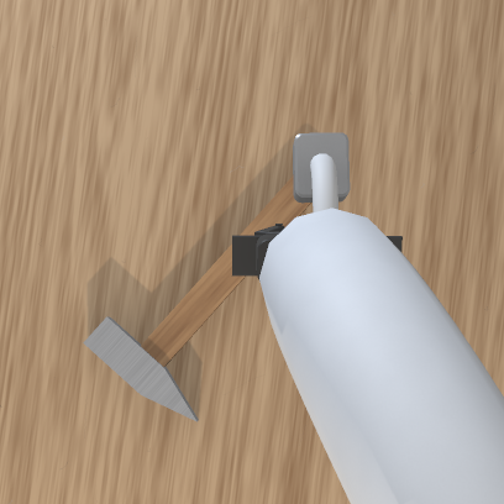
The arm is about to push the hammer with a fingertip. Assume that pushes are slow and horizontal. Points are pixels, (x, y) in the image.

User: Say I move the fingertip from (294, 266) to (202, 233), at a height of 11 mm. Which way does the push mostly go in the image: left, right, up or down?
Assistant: left

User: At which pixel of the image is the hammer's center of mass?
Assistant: (147, 355)

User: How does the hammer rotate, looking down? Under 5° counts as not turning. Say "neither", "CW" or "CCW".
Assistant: CCW
